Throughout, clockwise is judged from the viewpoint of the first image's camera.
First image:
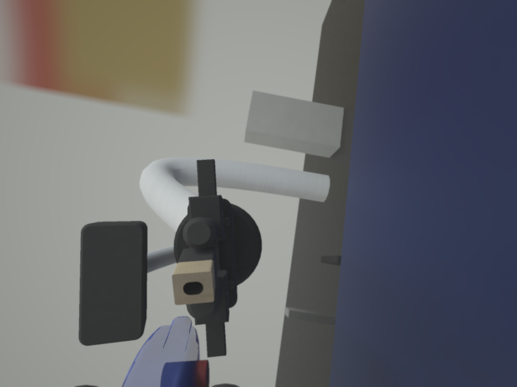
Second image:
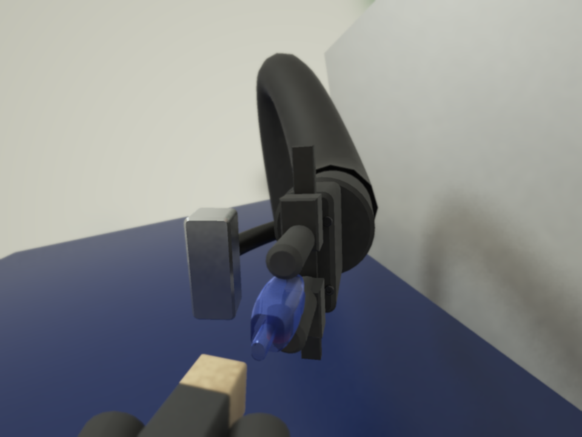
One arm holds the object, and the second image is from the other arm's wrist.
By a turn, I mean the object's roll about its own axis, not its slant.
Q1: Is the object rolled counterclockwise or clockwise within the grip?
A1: Counterclockwise
